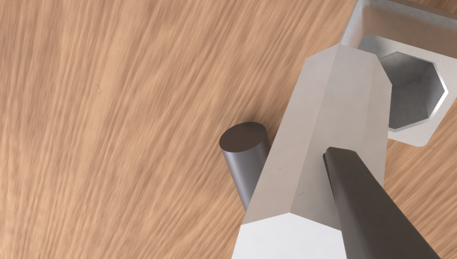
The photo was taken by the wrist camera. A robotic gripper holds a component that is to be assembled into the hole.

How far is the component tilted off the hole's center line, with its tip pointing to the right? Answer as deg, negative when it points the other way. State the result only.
5.1

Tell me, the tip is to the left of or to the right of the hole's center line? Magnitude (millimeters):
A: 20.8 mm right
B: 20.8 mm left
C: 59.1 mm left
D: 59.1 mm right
B

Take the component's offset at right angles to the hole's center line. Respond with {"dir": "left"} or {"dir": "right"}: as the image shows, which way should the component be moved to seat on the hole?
{"dir": "right"}

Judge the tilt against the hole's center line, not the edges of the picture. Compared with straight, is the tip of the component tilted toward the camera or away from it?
The tip is tilted 2.5° away from the camera.

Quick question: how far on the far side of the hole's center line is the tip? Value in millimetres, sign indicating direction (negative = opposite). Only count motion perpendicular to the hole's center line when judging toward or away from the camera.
-13.2

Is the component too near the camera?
Yes

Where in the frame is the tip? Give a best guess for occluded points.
[342, 86]

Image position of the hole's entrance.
[396, 94]

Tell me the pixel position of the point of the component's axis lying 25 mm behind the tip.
[334, 121]

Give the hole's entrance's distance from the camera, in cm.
21.6 cm

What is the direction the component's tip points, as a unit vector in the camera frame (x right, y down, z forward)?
[0.30, -0.57, 0.76]

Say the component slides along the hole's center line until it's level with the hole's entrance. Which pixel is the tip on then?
[343, 70]
